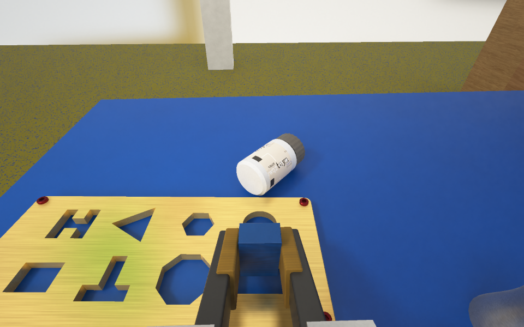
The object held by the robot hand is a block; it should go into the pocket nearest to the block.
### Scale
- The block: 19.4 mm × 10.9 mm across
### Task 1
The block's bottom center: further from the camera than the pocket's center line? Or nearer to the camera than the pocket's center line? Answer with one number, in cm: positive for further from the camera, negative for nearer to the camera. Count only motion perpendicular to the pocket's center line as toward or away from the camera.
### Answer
0.3
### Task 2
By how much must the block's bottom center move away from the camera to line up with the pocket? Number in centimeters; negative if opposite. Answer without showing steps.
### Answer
-0.3
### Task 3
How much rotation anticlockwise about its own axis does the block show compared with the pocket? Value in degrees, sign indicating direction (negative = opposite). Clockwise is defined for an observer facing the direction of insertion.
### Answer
2
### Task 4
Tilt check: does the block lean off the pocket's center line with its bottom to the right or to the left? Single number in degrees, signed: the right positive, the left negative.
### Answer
-1
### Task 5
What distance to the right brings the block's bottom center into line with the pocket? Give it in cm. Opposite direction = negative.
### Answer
0.0
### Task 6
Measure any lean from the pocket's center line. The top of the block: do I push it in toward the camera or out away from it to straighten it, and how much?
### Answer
Out away from the camera, 2 degrees
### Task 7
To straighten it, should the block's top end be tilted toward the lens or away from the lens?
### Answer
Away from the lens, 2 degrees.
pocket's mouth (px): (259, 277)
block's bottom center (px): (258, 266)
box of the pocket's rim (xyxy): [234, 263, 283, 293]
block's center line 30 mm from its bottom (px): (259, 234)
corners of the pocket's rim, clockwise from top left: (237, 263), (281, 263), (283, 293), (234, 293)
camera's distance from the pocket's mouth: 15.1 cm
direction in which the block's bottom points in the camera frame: [-0.03, 0.76, 0.65]
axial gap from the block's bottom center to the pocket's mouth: 0.6 cm
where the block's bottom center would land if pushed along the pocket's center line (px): (258, 271)
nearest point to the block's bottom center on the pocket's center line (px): (259, 272)
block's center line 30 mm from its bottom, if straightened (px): (258, 232)
